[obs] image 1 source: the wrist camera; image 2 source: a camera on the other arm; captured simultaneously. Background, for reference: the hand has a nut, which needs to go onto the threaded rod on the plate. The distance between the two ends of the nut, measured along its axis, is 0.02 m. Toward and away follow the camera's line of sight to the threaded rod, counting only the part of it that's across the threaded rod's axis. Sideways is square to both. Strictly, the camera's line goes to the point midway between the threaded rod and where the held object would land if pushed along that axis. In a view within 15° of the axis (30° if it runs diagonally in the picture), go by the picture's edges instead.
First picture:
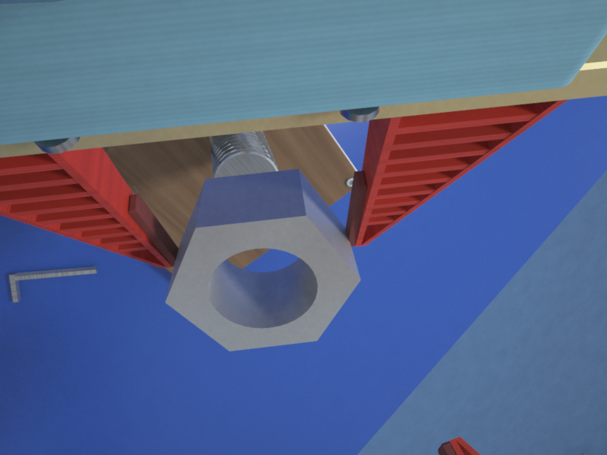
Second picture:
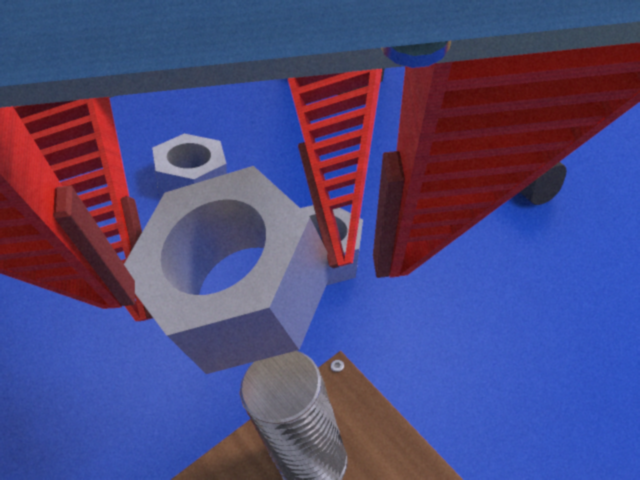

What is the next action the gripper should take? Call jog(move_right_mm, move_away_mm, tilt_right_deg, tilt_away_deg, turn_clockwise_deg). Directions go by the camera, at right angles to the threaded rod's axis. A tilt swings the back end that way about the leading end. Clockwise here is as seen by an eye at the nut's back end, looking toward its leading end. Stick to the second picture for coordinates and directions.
jog(-1.3, -3.0, 8, 2, 0)
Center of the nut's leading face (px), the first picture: [262, 237]
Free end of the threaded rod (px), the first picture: [247, 183]
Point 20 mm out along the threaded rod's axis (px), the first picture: [253, 210]
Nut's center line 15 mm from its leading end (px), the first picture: [263, 275]
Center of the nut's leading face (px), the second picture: [246, 291]
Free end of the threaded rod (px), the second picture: [279, 383]
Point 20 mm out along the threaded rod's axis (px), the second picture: [264, 347]
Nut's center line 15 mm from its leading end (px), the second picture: [222, 258]
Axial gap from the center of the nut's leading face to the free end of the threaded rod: 41 mm
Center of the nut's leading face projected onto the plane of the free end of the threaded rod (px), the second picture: [280, 373]
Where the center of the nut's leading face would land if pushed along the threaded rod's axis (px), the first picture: [247, 174]

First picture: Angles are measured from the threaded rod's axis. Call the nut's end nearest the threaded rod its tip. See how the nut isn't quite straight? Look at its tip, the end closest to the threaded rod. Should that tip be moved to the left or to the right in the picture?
Left
